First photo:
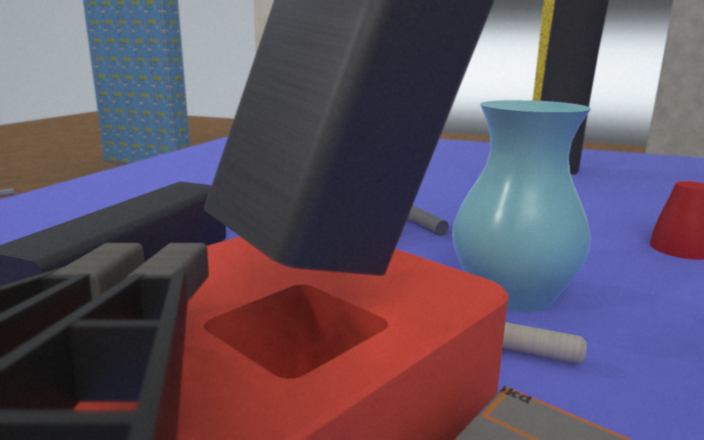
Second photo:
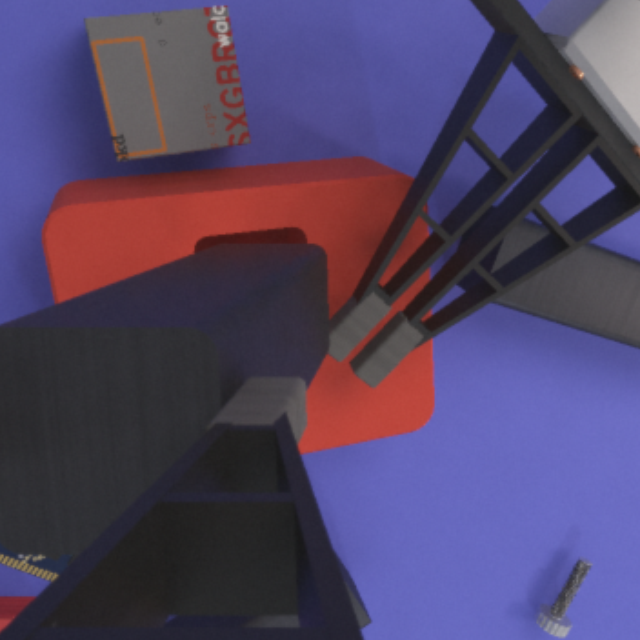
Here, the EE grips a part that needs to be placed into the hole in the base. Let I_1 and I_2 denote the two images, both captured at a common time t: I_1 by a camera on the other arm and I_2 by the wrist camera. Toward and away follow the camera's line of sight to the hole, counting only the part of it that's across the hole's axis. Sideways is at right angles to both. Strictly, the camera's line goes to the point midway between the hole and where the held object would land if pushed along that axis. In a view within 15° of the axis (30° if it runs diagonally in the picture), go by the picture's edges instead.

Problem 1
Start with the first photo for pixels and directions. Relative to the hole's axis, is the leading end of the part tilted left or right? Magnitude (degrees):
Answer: Left, 20.8 deg
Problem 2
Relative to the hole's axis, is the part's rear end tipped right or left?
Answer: Right
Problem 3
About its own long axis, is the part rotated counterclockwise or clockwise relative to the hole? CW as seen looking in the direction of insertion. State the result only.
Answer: Clockwise
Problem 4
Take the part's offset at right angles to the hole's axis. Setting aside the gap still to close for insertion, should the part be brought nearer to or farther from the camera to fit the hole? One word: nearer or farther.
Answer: farther
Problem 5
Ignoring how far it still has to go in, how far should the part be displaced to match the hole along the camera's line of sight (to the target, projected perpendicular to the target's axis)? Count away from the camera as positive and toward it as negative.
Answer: +1 mm
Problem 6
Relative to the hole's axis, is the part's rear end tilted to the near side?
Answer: No
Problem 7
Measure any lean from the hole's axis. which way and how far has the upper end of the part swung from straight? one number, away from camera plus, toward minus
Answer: +6.5°
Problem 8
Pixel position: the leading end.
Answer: (295, 241)
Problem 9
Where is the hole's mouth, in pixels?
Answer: (296, 323)
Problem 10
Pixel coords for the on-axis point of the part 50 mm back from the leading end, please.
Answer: (368, 41)
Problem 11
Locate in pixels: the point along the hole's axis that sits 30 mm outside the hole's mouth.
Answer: (294, 213)
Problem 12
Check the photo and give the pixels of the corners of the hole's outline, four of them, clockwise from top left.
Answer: (196, 324), (302, 281), (395, 323), (288, 384)
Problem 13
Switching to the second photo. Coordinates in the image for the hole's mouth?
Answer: (256, 285)
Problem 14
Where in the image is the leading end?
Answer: (270, 302)
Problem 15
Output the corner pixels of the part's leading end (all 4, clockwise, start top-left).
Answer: (208, 243), (327, 243), (330, 359), (214, 359)
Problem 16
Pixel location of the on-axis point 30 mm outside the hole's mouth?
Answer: (272, 312)
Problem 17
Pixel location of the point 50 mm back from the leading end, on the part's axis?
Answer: (230, 336)
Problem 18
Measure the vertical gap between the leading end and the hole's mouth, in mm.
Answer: 23 mm
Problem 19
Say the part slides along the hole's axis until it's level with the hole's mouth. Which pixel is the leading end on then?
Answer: (257, 282)
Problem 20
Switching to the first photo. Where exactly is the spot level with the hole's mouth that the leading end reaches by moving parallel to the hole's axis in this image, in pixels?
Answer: (297, 326)
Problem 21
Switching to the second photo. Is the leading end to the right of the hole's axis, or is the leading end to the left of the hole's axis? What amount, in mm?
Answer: Right, 1 mm
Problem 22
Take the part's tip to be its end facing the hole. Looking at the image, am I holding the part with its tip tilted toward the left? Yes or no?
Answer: No
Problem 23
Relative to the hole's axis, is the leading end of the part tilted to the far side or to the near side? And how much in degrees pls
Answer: Far side, 16.4 deg
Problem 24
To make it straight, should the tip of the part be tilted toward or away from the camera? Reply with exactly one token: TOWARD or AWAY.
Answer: TOWARD
